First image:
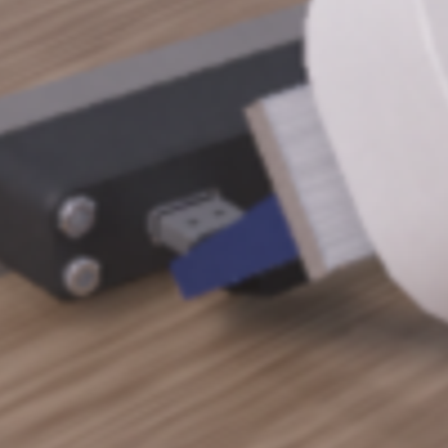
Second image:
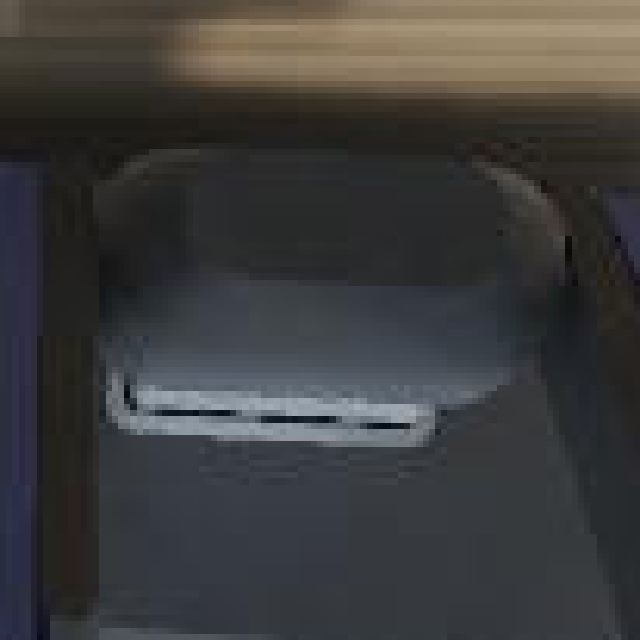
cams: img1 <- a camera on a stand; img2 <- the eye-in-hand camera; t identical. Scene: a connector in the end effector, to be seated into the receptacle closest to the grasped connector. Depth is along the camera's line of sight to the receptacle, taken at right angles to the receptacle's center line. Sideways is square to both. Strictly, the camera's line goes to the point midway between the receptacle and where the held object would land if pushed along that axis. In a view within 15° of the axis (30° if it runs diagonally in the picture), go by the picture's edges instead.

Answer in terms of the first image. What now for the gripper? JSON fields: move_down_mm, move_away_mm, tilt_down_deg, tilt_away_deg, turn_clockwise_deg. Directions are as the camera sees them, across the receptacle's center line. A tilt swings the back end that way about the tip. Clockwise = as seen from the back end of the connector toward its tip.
{"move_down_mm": 0.0, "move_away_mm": 0.2, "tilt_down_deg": 0, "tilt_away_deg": 0, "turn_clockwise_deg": 0}
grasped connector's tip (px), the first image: (188, 218)
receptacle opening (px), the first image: (185, 216)
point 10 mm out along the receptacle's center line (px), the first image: (218, 236)
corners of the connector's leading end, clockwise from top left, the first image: (157, 216), (217, 196), (218, 220), (159, 240)
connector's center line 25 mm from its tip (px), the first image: (273, 269)
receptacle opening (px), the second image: (270, 365)
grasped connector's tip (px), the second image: (275, 363)
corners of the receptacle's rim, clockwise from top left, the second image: (128, 301), (416, 317), (415, 430), (124, 413)
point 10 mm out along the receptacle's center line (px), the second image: (290, 322)
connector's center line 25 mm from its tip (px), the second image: (334, 242)
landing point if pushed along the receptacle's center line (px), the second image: (273, 367)
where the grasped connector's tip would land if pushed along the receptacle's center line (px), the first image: (184, 216)
